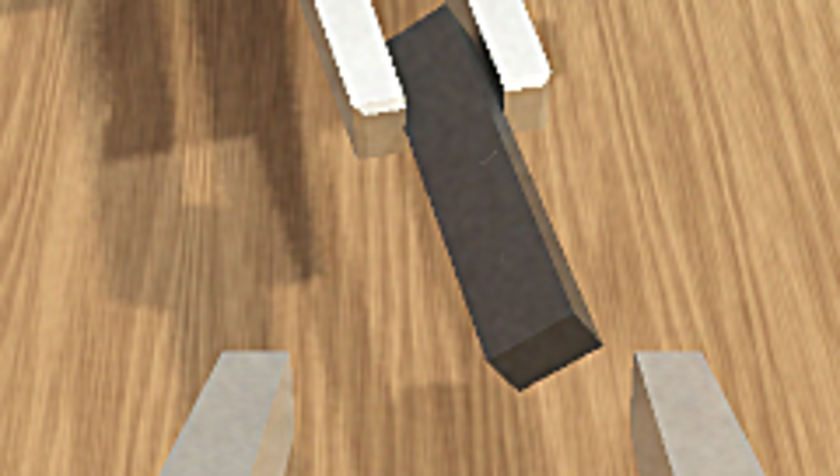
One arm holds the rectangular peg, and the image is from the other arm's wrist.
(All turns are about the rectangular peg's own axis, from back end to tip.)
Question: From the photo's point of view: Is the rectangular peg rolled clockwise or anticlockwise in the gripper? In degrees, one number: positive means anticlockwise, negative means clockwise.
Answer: 29.7
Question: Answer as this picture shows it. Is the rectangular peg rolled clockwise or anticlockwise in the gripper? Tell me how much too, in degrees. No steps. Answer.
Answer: Anticlockwise, 29.7°
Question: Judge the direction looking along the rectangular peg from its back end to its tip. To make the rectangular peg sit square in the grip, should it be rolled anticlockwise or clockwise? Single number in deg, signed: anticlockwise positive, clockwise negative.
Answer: 29.7
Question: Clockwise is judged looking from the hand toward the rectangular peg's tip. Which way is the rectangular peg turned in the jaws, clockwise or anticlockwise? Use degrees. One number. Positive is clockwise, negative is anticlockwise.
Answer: 29.7
